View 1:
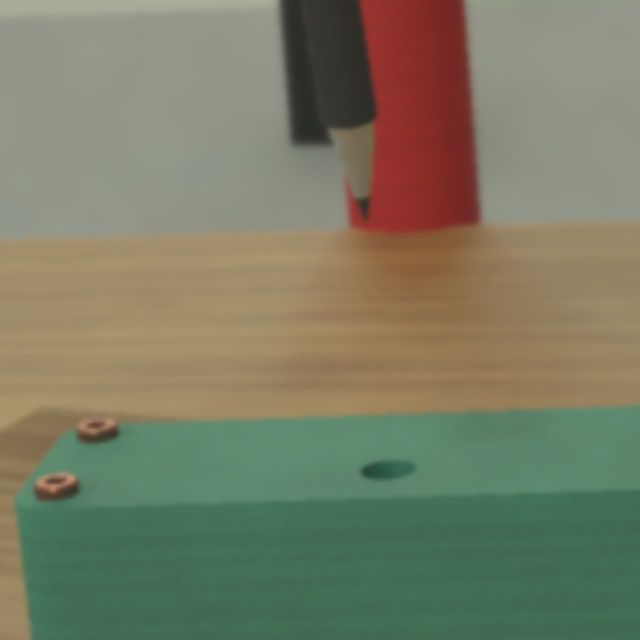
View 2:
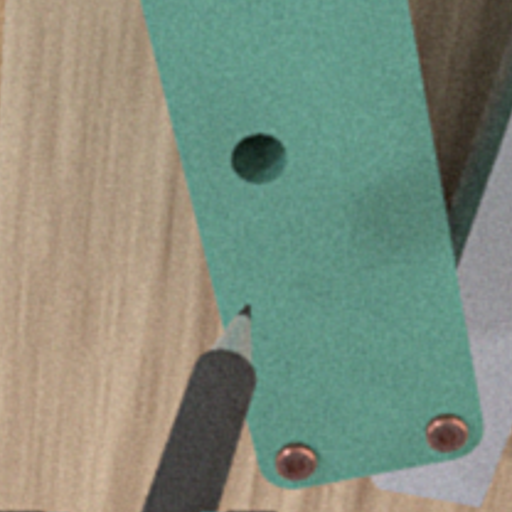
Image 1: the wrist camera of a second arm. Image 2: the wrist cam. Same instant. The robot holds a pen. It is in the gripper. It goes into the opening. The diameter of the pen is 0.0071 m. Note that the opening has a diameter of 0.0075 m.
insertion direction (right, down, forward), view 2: [0.00, -0.46, 0.89]
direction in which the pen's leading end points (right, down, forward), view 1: [0.09, 0.88, 0.46]
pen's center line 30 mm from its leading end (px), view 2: (196, 461)
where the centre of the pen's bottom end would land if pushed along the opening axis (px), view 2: (233, 165)
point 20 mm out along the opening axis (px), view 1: (377, 326)
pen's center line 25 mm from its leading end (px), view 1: (337, 40)
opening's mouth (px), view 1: (388, 469)
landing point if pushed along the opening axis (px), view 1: (386, 479)
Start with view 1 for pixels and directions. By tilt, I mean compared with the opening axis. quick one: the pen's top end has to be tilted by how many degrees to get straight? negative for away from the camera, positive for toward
-12°
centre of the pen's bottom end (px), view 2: (247, 306)
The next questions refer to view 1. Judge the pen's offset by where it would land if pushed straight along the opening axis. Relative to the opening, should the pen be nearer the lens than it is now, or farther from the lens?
Farther
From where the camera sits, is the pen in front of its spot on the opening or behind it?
in front
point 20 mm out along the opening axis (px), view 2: (268, 233)
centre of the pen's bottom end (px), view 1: (365, 219)
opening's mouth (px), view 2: (259, 158)
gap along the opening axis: 35 mm
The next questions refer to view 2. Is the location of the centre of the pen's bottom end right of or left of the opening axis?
left
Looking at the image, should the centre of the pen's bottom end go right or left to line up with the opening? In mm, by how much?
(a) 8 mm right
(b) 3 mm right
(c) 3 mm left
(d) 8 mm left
b
